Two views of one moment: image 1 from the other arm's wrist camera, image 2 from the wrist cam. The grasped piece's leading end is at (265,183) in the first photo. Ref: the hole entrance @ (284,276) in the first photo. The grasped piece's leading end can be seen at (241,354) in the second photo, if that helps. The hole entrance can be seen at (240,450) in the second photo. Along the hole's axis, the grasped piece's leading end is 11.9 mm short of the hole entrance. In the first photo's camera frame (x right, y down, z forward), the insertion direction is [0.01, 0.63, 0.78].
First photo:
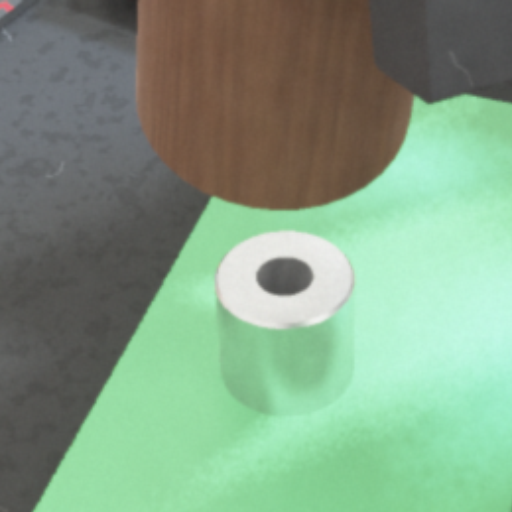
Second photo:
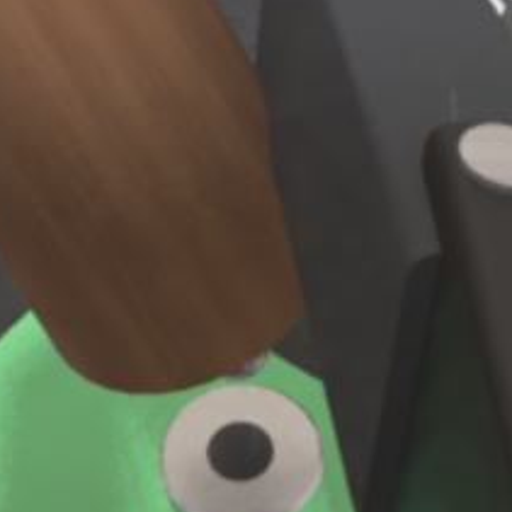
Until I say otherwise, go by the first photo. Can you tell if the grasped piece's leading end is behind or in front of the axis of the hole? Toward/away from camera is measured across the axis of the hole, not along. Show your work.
The first photo: tip at (265,183), hole at (284,276)
The second photo: tip at (241,354), hole at (240,450)
Let g be the gap along the axis, d the offset away from the first photo's camera, and s the offset to the right in the first photo
s ≈ -1.7 mm
In the first photo it looks 9.7 mm out along the axis: 0.74 g + 0.68 d = 9.7
In the second photo it looks 7.7 mm out along the axis: 0.6 g - 0.38 d - 0.7 s = 7.7
Solving: g = 11.8 mm, d = 1.5 mm
Answer: behind
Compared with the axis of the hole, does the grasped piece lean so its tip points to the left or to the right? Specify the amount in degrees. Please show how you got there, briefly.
Tip at (265,183)
20 mm back along its center line: (279,51)
If it were straight, that would be at (259,19)
The difference has a component of 18.6 px to the right
At about 10.47 px/mm, that's 18.6 / 10.47 = 1.8 mm
Its back end leans asin(1.8 / 20) = 5° that way, so its tip points to the left
Answer: left, 5 degrees
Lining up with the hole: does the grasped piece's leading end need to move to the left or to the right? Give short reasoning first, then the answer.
Tip at (265,183), hole at (284,276)
Gap along the axis ≈ 11.9 mm
Pushed straight in, it lands at (269,267)
Its miss has a component of 15.4 px to the left
Scale that way ≈ 9.04 px/mm
Offset = 15.4 / 9.04 = 1.7 mm
Answer: right
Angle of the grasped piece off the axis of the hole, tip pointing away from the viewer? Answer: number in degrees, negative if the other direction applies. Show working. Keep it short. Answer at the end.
If it were straight, the grasped piece would be seen about 51° from end-on
It's seen about 38° from end-on
Its back end leans 51 - 38 = 13° toward the viewer, so its tip points away from the viewer
Answer: 13
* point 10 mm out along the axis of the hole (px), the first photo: (282,205)
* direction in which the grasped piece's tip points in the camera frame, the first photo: [-0.09, 0.44, 0.89]
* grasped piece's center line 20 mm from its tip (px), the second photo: (152,204)
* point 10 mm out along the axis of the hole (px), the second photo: (224,380)
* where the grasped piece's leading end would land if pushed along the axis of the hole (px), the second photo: (260,439)
